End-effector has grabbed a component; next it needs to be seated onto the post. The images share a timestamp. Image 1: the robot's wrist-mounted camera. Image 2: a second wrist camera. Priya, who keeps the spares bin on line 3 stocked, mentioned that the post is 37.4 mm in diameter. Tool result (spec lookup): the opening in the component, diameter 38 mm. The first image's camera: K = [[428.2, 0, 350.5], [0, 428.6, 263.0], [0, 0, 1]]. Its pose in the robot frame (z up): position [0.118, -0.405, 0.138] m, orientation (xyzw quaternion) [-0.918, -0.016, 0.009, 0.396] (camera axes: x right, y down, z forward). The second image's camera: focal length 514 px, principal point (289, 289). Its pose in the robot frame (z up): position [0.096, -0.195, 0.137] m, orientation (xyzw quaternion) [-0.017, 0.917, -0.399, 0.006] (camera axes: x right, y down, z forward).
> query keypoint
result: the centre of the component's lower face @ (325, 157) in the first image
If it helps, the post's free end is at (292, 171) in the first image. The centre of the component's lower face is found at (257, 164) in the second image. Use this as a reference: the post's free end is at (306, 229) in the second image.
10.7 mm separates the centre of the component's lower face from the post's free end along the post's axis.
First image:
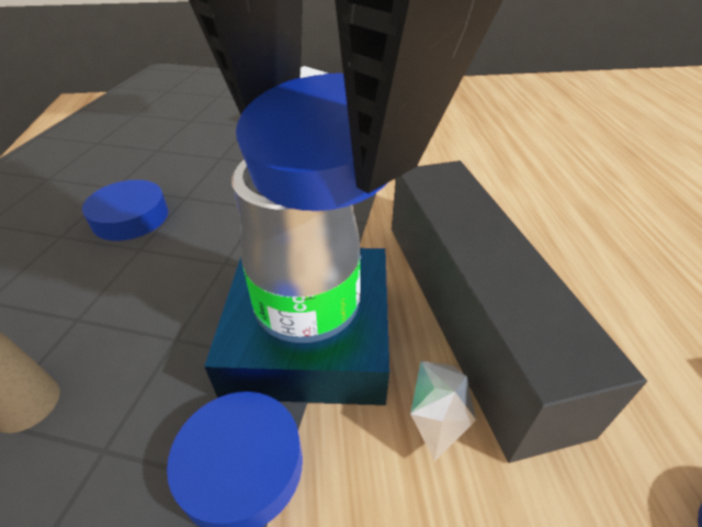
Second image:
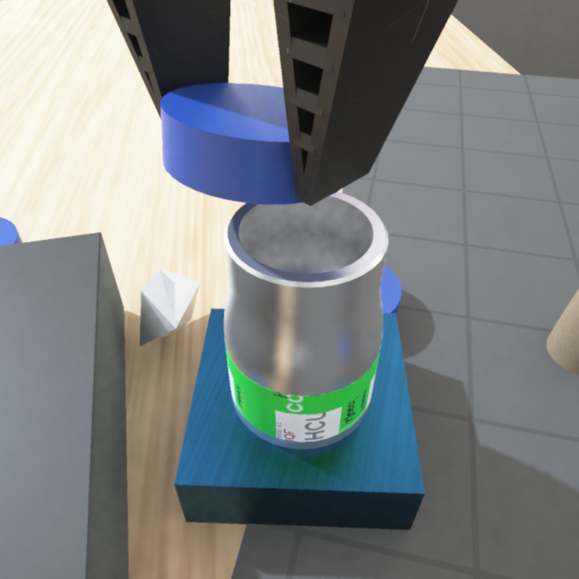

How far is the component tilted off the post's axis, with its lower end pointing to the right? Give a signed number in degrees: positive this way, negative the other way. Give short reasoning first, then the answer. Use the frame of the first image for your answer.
Lower end at (325, 157)
10 mm back along its center line: (319, 125)
If it were straight, that would be at (323, 122)
The difference has a component of 4.5 px to the left
At about 3.87 px/mm, that's 4.5 / 3.87 = 1.2 mm
Its back end leans asin(1.2 / 10) = 7° that way, so its lower end points to the right
Answer: 7
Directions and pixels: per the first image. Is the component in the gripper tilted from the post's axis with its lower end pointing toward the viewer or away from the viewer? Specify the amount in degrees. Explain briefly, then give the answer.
If it were straight, the component would be seen about 61° from end-on
It's seen about 53° from end-on
Its back end leans 61 - 53 = 8° toward the viewer, so its lower end points away from the viewer
Answer: 8° away
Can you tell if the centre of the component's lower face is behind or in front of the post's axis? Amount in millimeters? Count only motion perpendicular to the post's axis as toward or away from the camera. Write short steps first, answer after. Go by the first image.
The first image: lower end at (325, 157), post at (292, 171)
The second image: lower end at (257, 164), post at (306, 229)
Let g be the gap along the axis, d the offset away from the first image's camera, and s the offset to the right in the first image
s ≈ 9.9 mm
In the first image it looks 3.1 mm out along the axis: 0.86 g + 0.51 d - 0.02 s = 3.1
In the second image it looks 14.3 mm out along the axis: 0.81 g - 0.58 d - 0.09 s = 14.3
Solving: g = 10.6 mm, d = -11.4 mm
Answer: 11.4 mm in front
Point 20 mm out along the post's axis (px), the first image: (285, 108)
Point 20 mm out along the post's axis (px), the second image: (308, 148)
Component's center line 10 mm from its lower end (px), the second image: (260, 120)
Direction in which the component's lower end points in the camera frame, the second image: [-0.10, 0.82, 0.56]
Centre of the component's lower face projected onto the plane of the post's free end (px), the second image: (259, 204)
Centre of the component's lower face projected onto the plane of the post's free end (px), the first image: (327, 190)
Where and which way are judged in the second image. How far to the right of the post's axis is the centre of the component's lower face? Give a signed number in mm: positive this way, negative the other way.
-11.0
